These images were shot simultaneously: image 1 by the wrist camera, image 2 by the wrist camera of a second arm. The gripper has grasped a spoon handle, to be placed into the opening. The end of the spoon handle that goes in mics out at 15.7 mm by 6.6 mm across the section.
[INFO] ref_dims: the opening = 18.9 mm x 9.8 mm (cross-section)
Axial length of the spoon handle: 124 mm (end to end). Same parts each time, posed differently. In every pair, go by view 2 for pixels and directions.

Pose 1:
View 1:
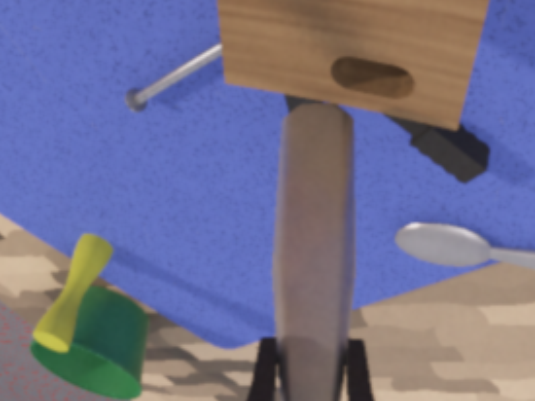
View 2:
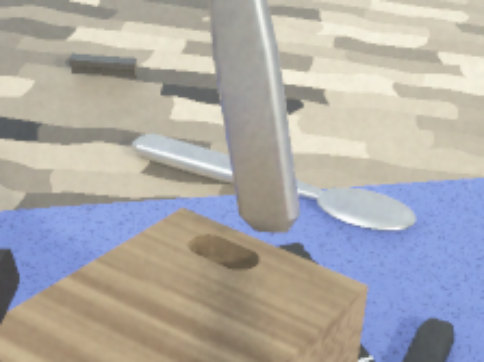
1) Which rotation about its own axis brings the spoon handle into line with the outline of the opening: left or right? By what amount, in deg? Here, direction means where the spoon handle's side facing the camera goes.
left, 7°

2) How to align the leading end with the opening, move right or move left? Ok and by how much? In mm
left, 11.0 mm
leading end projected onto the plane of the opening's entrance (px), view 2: (269, 257)

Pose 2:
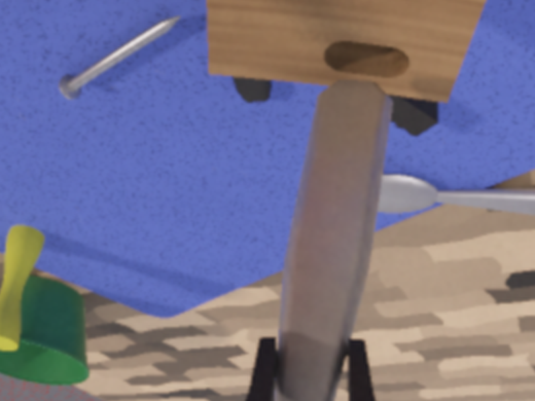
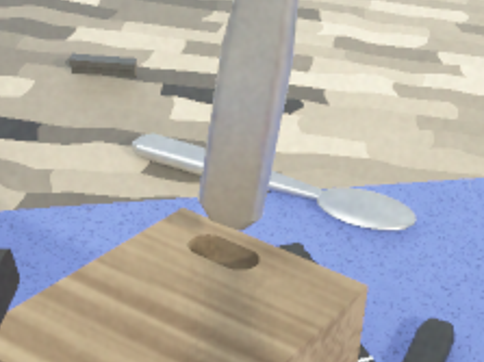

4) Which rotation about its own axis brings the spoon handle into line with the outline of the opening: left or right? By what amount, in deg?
left, 13°

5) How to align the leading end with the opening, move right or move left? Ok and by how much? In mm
left, 0.7 mm
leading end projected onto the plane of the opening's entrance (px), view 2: (226, 257)
